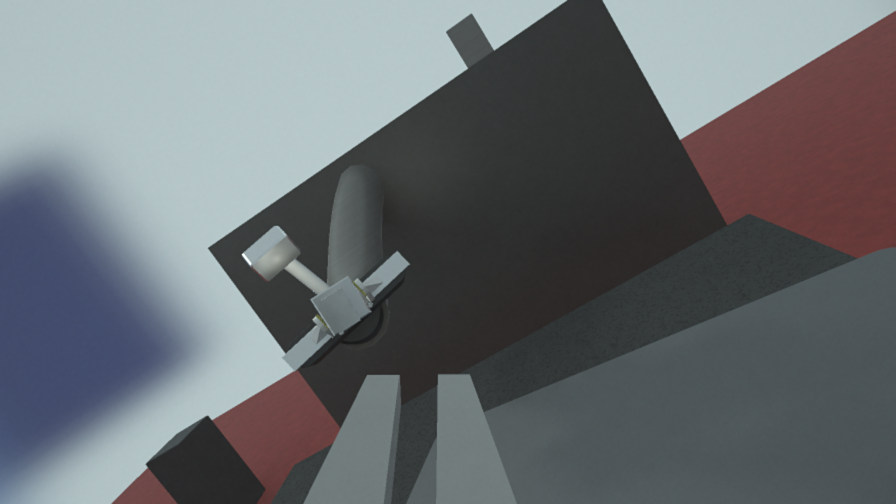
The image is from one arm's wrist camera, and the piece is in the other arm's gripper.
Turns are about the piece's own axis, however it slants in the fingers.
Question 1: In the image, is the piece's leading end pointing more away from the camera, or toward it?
toward

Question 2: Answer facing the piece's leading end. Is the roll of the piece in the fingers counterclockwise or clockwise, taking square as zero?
clockwise
